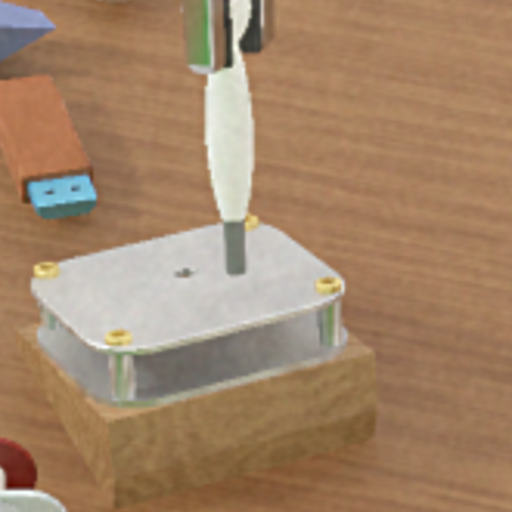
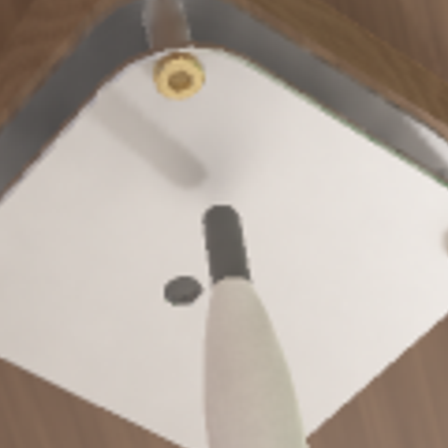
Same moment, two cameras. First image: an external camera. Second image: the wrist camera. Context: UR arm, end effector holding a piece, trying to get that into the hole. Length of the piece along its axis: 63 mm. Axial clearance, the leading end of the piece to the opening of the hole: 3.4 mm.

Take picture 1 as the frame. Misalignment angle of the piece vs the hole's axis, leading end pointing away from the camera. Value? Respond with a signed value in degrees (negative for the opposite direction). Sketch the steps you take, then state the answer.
If it were straight, the piece would be seen about 68° from end-on
It's seen about 71° from end-on
Its back end leans 71 - 68 = 3° further from the camera, so its leading end points nearer to the camera
Answer: -3

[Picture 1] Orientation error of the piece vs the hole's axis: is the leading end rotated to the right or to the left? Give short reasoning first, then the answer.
Leading end at (236, 272)
30 mm back along its center line: (229, 130)
If it were straight, that would be at (224, 133)
The difference has a component of 4.9 px to the right
At about 4.96 px/mm, that's 4.9 / 4.96 = 1.0 mm
Its back end leans asin(1.0 / 30) = 2° that way, so its leading end points to the left
Answer: Left

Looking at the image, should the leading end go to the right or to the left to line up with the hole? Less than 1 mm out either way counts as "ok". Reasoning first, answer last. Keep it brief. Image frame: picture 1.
Leading end at (236, 272), hole at (185, 272)
Gap along the axis ≈ 3.4 mm
Pushed straight in, it lands at (237, 287)
Its miss has a component of 50.8 px to the right
Scale that way ≈ 4.75 px/mm
Offset = 50.8 / 4.75 = 10.7 mm
Answer: Left

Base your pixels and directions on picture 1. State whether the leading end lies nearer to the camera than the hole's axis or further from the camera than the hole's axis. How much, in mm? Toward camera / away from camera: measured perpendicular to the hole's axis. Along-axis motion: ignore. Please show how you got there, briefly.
Picture 1: leading end at (236, 272), hole at (185, 272)
Picture 2: leading end at (220, 218), hole at (182, 291)
Let g be the gap along the axis, d the offset away from picture 1's camera, and s the offset to the right in picture 1
s ≈ 10.7 mm
In picture 1 it looks -0.9 mm out along the axis: 0.93 g + 0.38 d = -0.9
In picture 2 it looks 6.0 mm across the axis (right is positive): -0.94 d - 0.35 s = 6.0
Solving: g = 3.3 mm, d = -10.4 mm
Answer: 10.4 mm nearer
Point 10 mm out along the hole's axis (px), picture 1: (181, 228)
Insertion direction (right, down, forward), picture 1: [0.08, 0.83, 0.55]
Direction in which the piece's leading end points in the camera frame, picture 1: [0.05, 0.86, 0.51]
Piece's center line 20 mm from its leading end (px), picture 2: (242, 352)
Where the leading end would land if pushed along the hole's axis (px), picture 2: (216, 198)

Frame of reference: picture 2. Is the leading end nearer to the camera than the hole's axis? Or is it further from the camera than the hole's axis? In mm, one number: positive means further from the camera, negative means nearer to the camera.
-13.5

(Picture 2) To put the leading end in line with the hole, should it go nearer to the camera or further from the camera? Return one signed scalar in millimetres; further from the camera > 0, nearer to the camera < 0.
13.5
